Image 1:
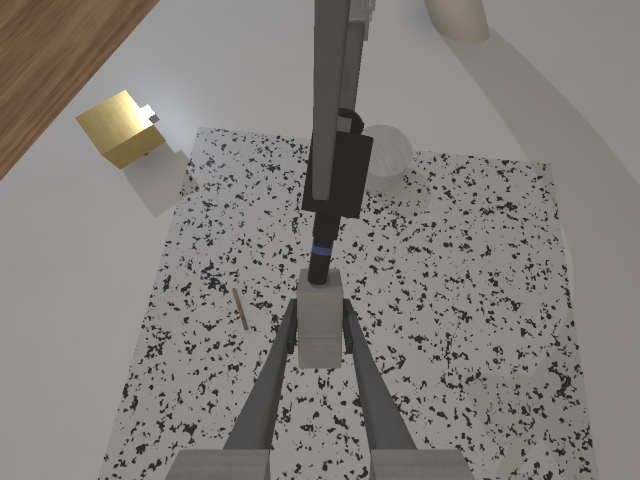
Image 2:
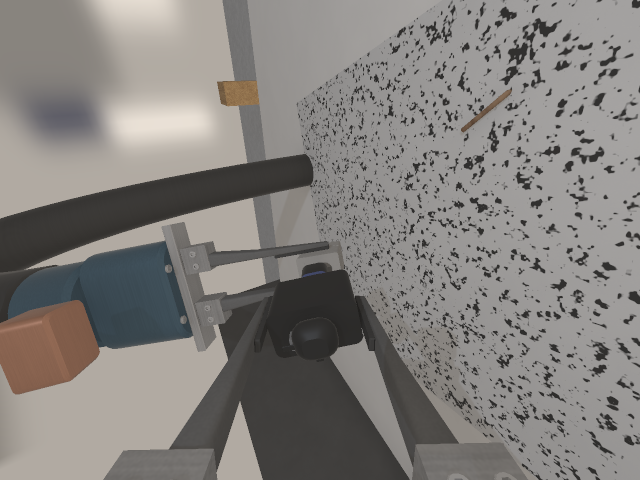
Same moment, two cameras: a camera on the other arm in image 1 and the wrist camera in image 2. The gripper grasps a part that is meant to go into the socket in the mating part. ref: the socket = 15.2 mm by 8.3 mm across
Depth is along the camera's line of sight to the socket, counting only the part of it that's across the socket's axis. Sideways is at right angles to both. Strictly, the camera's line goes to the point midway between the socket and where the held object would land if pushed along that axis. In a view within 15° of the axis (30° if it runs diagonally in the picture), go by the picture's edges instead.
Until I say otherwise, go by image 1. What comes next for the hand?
Swing the part's rear end 9 degrees to the left and 6 degrees toward the viewer, pivoting on its tip. Move the part 1.4 mm to the right and 2.3 mm away from the viewer. Then slide it straight in.
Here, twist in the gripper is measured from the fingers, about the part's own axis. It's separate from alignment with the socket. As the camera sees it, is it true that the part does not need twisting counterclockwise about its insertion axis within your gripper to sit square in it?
Yes
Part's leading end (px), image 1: [316, 279]
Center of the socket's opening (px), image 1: [319, 279]
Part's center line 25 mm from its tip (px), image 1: [326, 220]
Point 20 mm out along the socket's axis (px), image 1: [319, 234]
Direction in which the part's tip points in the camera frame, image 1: [-0.16, 0.97, 0.17]
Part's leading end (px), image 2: [314, 269]
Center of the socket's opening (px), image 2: [319, 270]
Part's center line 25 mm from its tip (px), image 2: [314, 290]
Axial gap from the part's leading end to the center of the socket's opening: 1.2 mm
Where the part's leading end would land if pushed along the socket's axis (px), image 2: [315, 268]
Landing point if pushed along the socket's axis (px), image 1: [316, 281]
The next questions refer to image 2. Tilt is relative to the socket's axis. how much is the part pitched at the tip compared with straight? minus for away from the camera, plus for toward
+5°
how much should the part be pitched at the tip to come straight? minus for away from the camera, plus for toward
-5°
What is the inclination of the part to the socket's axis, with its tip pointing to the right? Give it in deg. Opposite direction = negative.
-10
